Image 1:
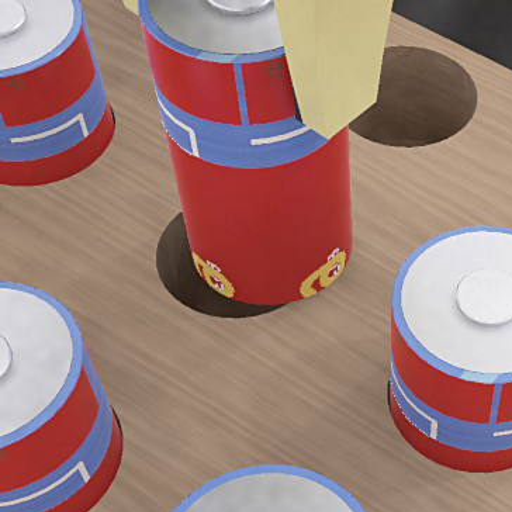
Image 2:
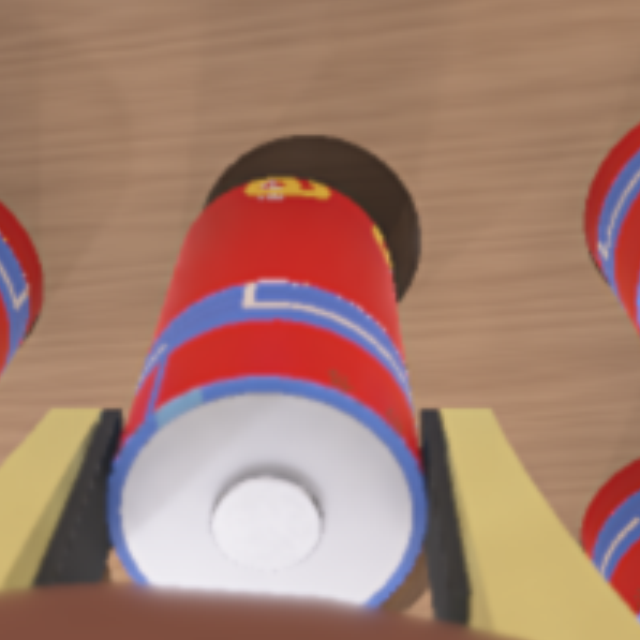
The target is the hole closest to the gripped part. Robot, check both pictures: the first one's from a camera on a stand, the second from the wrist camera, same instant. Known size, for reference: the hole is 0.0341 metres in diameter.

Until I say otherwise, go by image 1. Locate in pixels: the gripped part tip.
[272, 243]
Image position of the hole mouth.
[239, 251]
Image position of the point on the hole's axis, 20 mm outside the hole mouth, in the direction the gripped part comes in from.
[228, 184]
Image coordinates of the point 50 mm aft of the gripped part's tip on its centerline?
[248, 48]
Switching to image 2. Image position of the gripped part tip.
[284, 280]
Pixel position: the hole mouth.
[310, 243]
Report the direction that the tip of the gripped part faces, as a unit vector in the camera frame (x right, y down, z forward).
[-0.02, -0.44, 0.90]
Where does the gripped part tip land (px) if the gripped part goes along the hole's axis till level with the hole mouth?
[284, 277]
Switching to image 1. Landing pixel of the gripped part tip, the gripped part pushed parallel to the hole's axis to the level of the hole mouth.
[273, 245]
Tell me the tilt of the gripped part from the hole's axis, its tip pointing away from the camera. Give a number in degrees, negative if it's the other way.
-1
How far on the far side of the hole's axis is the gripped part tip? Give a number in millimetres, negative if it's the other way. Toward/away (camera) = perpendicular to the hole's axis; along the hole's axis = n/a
0.4
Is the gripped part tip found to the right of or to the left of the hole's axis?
right
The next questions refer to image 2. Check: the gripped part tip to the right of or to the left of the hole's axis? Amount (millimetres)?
left, 3.4 mm
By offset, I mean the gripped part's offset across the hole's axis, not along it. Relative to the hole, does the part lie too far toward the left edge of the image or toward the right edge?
It lies too far toward the left edge.
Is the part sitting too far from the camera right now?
Yes
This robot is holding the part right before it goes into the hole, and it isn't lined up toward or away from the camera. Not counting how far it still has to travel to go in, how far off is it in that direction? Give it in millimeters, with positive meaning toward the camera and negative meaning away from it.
-6.0 mm
